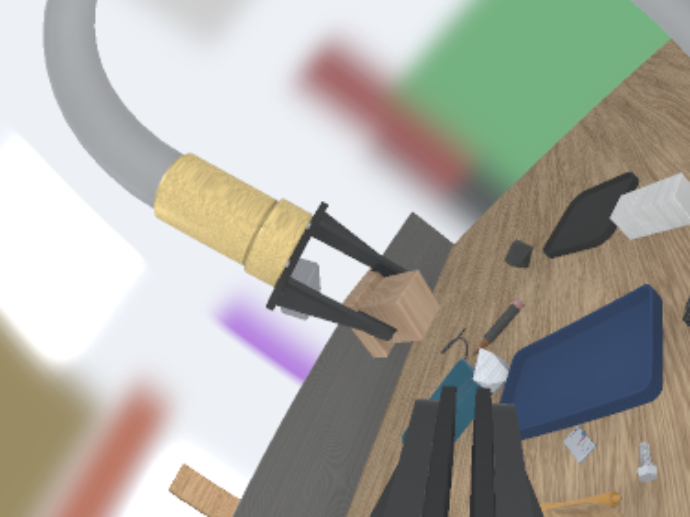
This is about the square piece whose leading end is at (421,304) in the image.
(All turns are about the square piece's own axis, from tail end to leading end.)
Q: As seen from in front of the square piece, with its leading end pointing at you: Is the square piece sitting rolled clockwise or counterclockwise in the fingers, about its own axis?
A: Clockwise
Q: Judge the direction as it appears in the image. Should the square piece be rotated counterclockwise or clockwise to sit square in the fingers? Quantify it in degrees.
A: Counterclockwise, 15.7°
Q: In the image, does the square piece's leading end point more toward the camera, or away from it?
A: Toward
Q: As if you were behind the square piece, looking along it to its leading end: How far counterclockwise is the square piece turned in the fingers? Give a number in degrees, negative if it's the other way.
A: +15.7
